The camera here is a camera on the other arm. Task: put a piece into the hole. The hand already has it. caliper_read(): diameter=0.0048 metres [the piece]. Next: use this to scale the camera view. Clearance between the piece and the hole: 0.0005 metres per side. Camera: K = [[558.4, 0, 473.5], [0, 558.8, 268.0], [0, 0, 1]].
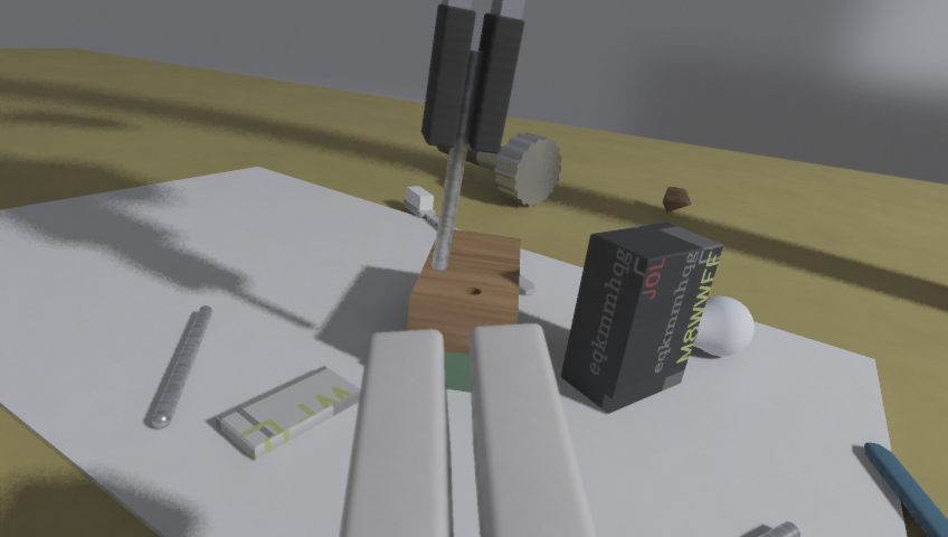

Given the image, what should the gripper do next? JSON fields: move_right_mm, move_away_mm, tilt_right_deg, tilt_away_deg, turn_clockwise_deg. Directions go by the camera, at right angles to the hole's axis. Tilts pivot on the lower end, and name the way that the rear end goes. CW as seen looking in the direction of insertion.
{"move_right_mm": 11.5, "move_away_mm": 7.7, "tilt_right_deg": -3, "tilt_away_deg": 1, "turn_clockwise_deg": 0}
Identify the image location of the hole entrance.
(472, 291)
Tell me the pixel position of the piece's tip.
(438, 271)
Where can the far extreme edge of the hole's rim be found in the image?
(472, 287)
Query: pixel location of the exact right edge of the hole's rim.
(481, 292)
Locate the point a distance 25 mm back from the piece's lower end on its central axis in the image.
(451, 194)
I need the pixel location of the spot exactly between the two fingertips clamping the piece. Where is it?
(459, 143)
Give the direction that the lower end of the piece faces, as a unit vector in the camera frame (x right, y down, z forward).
[-0.17, 0.89, 0.41]
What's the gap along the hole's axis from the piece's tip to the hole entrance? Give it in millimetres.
9.2 mm
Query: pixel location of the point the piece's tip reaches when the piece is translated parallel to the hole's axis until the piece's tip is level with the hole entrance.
(436, 297)
